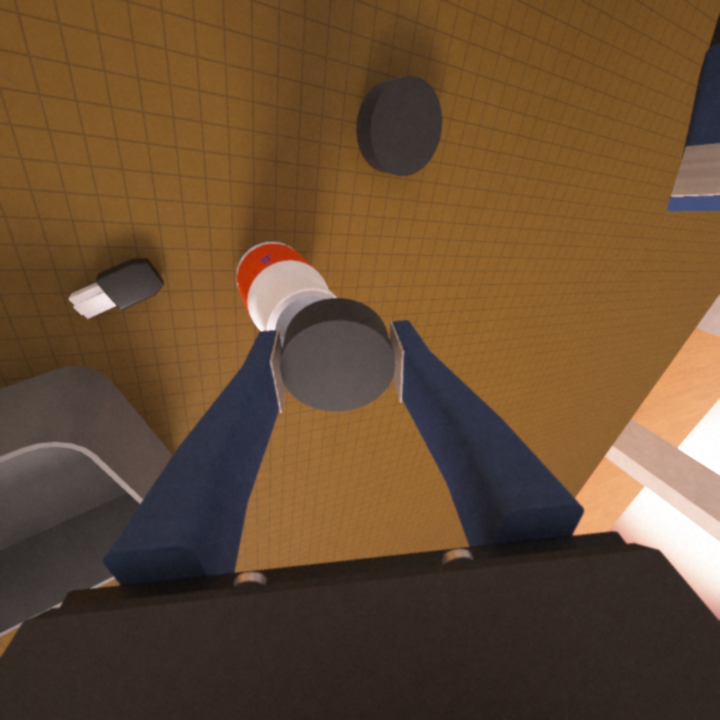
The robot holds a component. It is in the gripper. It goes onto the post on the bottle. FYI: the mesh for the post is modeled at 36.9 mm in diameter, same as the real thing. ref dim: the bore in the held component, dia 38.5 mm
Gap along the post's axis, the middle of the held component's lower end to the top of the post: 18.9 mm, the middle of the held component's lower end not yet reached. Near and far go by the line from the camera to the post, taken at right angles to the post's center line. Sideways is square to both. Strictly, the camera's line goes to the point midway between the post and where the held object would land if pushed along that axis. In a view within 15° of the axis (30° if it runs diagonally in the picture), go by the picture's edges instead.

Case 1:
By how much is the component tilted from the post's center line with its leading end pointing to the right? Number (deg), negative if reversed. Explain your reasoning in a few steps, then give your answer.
Leading end at (336, 344)
10 mm back along its center line: (337, 359)
If it were straight, that would be at (346, 357)
The difference has a component of 8.4 px to the left
At about 2.57 px/mm, that's 8.4 / 2.57 = 3.3 mm
Its back end leans asin(3.3 / 10) = 19° that way, so its leading end points to the right
=> 19
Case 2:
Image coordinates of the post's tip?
(308, 328)
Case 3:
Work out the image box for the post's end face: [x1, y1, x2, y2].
[269, 290, 344, 361]
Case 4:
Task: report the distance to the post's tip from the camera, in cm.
15.6 cm
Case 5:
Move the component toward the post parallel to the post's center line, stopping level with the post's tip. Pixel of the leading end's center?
(321, 324)
